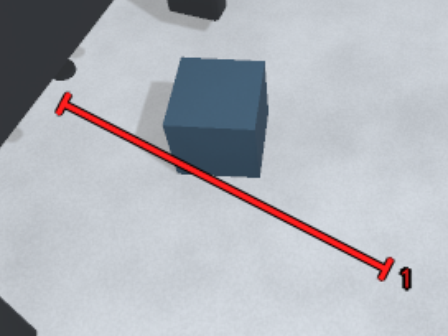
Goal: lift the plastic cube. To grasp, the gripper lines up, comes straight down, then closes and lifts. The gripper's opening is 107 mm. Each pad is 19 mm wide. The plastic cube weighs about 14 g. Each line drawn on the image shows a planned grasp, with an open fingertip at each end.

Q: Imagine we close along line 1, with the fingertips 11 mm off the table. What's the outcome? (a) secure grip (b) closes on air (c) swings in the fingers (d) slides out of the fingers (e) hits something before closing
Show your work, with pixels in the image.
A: Open fingertips: [63, 103] and [385, 269]
Way in: clear.
The fingers overlap it by 14 mm from their tips.
They meet a corner or a slope.
That's too steep for friction to hold.
Answer: d
